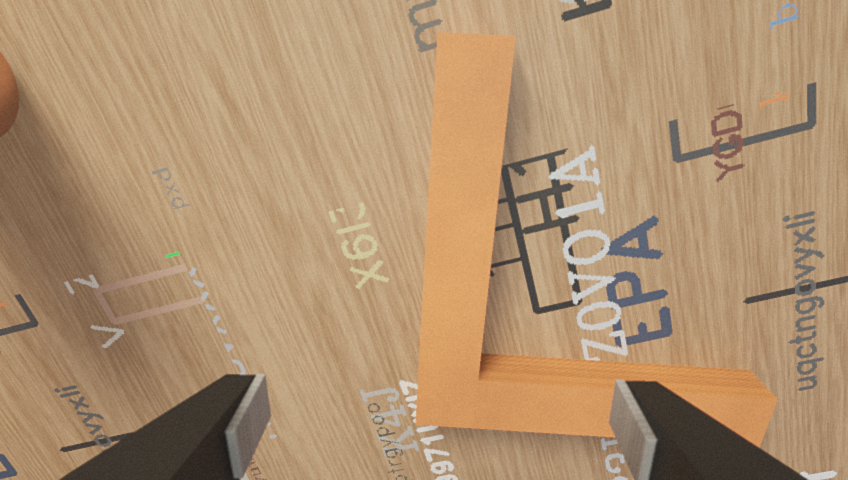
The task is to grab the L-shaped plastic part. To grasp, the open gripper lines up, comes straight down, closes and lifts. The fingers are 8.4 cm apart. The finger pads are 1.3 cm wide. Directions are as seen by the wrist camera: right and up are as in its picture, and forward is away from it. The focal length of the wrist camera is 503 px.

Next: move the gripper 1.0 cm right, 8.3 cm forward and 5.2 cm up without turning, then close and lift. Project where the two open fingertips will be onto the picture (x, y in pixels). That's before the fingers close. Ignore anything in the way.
(355, 207) and (559, 208)

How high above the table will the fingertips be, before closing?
1.1 cm

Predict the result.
It's held firmly, and lifts cleanly.
